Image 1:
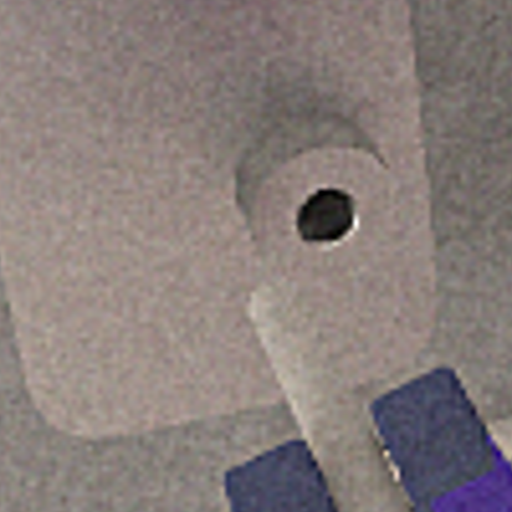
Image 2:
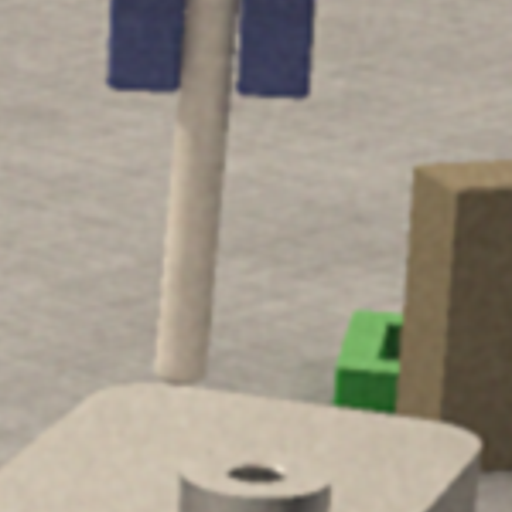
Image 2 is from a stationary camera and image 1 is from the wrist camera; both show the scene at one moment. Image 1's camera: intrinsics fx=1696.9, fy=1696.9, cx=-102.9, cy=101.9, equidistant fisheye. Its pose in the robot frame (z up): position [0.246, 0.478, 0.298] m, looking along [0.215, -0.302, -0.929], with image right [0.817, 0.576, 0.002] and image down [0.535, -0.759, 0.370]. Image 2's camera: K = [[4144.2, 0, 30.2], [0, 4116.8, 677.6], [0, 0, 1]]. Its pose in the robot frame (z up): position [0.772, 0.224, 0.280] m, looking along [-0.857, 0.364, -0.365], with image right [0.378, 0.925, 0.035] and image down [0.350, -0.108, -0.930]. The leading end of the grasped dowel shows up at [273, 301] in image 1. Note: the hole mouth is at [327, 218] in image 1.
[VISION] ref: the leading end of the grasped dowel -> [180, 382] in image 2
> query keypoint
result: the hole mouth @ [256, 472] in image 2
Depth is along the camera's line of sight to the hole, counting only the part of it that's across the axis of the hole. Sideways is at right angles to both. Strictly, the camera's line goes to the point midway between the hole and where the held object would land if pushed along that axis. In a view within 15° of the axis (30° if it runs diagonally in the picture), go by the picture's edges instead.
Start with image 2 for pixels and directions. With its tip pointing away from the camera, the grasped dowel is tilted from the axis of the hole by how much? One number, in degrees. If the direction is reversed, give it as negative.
-3
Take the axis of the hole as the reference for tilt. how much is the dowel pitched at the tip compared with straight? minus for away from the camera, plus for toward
+3°
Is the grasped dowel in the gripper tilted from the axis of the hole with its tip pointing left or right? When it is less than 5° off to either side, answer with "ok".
ok
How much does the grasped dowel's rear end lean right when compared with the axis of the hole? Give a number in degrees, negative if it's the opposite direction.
2
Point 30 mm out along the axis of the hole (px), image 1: [392, 342]
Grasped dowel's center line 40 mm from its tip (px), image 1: [360, 481]
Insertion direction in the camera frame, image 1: [0.00, -0.37, 0.93]
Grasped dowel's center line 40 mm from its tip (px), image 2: [207, 58]
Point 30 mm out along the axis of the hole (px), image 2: [269, 237]
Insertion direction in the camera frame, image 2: [-0.03, 0.93, 0.36]
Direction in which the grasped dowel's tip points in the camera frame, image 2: [-0.07, 0.95, 0.32]
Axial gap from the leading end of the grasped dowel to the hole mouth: 11 mm
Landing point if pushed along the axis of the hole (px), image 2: [175, 469]
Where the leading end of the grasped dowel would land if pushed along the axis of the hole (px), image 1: [255, 256]
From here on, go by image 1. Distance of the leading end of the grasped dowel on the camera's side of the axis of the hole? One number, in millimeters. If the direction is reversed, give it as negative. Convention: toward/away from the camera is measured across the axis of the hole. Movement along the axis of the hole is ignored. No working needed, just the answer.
0
